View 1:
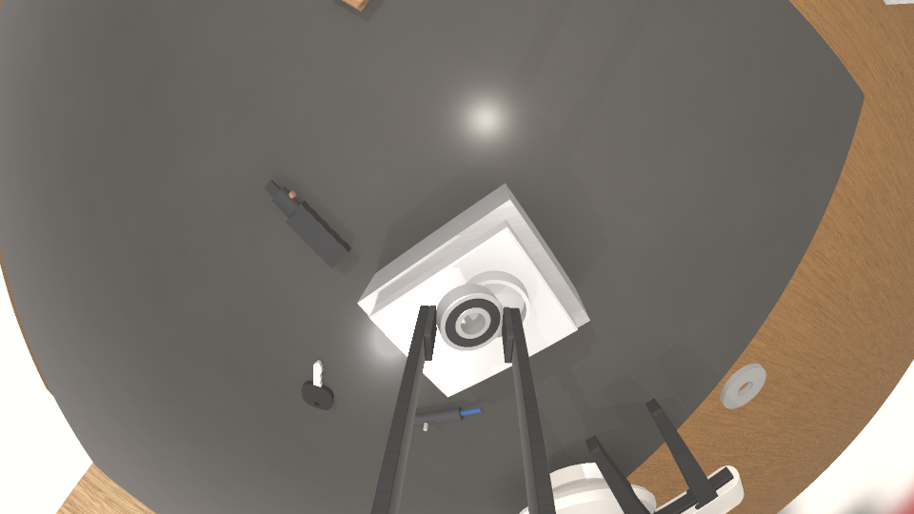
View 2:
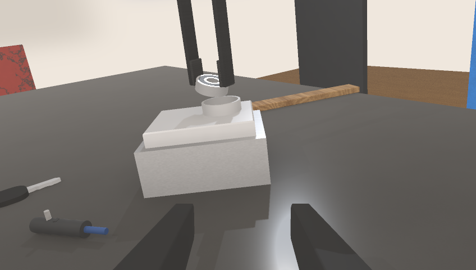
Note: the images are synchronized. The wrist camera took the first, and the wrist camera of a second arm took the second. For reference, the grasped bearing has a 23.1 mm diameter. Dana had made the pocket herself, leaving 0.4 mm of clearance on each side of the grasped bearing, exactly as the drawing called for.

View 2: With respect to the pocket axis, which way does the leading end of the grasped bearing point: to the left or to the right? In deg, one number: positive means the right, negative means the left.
-14.5
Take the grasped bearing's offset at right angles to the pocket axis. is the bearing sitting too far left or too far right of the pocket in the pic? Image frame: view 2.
too far left
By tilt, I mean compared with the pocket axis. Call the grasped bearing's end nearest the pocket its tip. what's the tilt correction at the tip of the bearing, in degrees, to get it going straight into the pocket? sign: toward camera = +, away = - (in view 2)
+12.5°
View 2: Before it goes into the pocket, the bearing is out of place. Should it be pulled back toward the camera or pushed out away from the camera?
Pulled back
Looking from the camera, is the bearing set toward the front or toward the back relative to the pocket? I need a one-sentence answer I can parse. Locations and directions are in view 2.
It is set toward the back.
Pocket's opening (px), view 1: (494, 311)
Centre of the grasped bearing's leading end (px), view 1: (467, 312)
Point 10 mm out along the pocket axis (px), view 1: (495, 326)
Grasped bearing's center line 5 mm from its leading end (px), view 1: (471, 320)
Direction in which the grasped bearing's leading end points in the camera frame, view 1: [-0.28, -0.36, 0.89]
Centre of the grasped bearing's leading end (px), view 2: (211, 90)
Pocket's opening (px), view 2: (220, 100)
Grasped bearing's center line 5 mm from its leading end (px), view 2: (212, 83)
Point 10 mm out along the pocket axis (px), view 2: (218, 86)
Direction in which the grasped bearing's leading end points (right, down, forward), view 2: [-0.16, 0.86, 0.48]
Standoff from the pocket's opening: 6.2 mm
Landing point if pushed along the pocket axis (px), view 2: (212, 98)
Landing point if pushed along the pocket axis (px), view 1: (467, 304)
